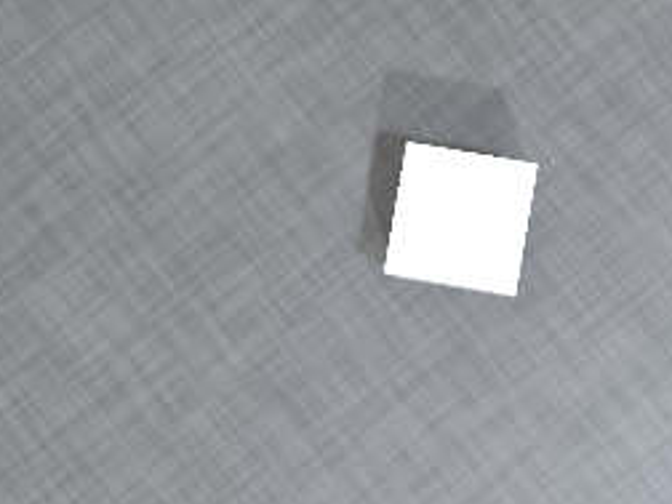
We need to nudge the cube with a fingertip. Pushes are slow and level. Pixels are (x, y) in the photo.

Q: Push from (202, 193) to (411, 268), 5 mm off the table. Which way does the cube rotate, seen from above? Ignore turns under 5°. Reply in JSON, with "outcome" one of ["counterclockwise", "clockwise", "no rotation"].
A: {"outcome": "counterclockwise"}
